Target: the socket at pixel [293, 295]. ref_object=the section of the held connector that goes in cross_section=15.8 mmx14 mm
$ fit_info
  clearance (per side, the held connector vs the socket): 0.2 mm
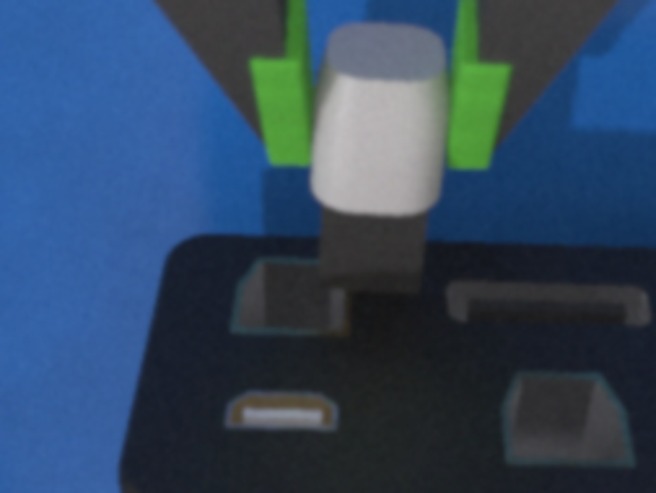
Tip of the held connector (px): [369, 262]
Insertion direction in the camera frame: [-0.06, 0.78, 0.62]
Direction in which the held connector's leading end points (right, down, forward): [-0.09, 0.81, 0.58]
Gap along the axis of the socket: 3.2 mm
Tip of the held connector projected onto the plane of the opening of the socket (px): [368, 276]
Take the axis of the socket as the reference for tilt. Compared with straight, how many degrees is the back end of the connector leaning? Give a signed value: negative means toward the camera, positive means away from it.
+2°
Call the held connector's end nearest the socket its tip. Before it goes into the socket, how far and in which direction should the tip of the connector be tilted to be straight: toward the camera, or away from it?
2° away from the camera
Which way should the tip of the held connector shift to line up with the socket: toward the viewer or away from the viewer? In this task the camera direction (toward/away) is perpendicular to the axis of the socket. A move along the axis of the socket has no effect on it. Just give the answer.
Toward
